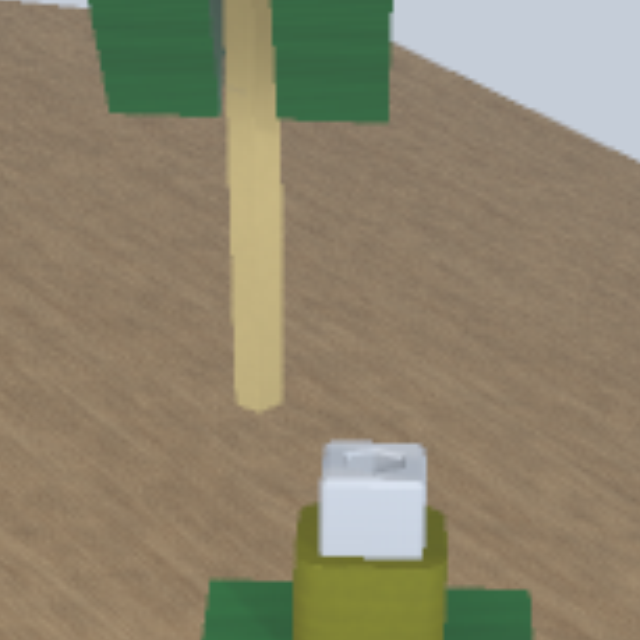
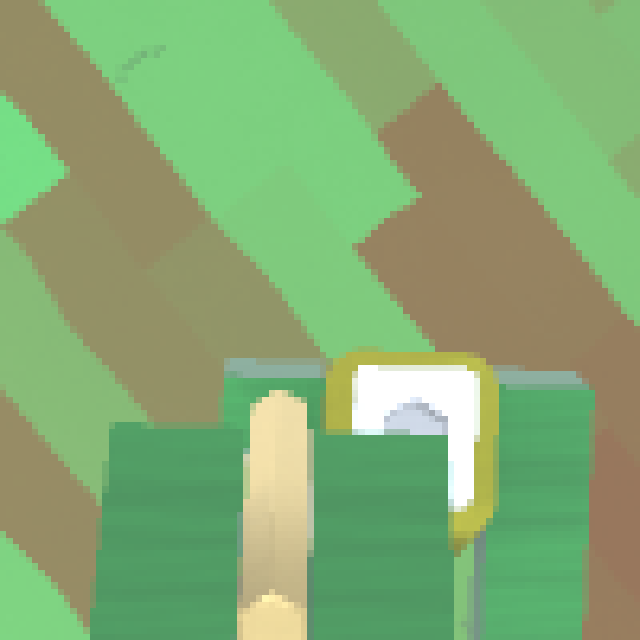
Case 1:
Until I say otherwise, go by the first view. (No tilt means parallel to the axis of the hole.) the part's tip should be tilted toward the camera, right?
yes
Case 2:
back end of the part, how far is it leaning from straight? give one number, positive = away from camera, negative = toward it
-21.4°
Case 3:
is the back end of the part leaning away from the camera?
no
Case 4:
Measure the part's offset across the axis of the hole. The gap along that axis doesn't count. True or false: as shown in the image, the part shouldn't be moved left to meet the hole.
True
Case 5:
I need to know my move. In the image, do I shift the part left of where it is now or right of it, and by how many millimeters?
Right of it, 7.1 mm
